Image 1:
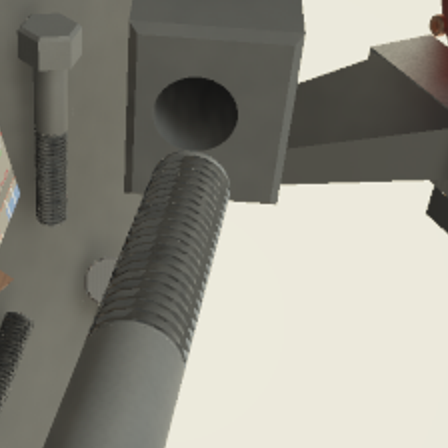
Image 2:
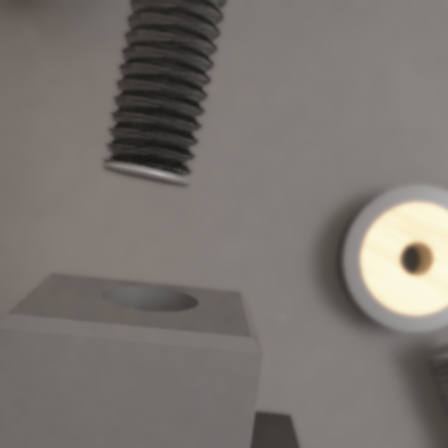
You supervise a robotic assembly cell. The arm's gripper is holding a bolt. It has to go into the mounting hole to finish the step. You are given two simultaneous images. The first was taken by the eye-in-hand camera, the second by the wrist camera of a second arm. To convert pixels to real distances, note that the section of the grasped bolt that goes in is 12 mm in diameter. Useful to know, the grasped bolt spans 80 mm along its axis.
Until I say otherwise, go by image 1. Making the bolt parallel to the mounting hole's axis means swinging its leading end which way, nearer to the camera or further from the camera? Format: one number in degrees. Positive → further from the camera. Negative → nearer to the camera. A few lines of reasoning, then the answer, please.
If it were straight, the bolt would be seen about 36° from end-on
It's seen about 30° from end-on
Its rear end leans 36 - 30 = 6° nearer to the camera, so its leading end points further from the camera
Answer: -6
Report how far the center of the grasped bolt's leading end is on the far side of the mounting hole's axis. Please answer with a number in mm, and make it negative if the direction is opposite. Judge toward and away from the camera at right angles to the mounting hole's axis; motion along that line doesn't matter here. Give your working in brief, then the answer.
Image 1: leading end at [190, 185], mounting hole at [195, 115]
Image 2: leading end at [145, 178], mounting hole at [150, 298]
Let g be the gap along the axis, d the offset away from image 1's camera, and s the offset to the right in image 1
s ≈ -0.1 mm
In image 1 it looks 9.9 mm out along the axis: 0.52 g + 0.85 d = 9.9
In image 2 it looks 15.4 mm out along the axis: 0.97 g + 0.01 d - 0.25 s = 15.4
Solving: g = 15.8 mm, d = 2.0 mm
Answer: 2.0
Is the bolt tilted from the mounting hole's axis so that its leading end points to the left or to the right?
Right
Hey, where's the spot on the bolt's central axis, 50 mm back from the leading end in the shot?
[114, 420]
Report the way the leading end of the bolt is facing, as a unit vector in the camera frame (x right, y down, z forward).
[0.18, -0.60, 0.78]
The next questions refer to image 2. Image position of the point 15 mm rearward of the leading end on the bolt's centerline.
[168, 59]
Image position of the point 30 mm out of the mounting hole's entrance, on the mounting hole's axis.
[170, 63]
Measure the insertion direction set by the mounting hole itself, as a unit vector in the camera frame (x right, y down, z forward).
[-0.10, 0.96, 0.27]
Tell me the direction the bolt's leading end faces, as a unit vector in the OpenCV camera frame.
[-0.20, 0.97, 0.14]
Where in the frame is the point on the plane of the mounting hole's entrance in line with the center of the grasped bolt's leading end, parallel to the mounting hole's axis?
[136, 296]
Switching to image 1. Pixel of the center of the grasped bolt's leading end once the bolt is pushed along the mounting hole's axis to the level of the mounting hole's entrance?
[194, 125]
